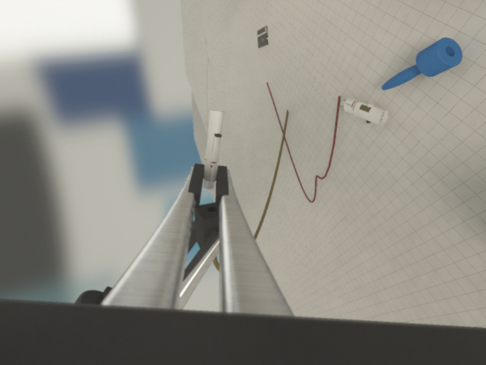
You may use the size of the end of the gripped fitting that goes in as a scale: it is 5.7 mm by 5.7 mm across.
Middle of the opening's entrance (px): [211, 209]
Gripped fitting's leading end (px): [208, 187]
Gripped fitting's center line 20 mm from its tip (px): [212, 155]
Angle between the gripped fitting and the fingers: 97°
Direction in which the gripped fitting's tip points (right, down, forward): [-0.12, 0.96, 0.24]
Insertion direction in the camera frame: [0.01, 0.95, 0.30]
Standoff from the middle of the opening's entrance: 11.7 mm
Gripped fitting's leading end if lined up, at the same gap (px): [211, 191]
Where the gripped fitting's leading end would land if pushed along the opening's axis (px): [208, 205]
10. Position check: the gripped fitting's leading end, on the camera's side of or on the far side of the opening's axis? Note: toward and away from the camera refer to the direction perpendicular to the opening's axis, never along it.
Far side
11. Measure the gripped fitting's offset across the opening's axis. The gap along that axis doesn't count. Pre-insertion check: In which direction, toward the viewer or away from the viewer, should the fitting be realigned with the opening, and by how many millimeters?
Toward the viewer, 5.3 mm
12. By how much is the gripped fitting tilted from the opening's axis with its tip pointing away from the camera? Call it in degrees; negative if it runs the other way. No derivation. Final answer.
-3
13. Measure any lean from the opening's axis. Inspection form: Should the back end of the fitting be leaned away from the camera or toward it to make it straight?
The back end should be leaned 3° toward the camera.
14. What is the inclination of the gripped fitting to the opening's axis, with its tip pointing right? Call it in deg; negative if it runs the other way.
-8
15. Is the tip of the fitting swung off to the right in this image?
No.
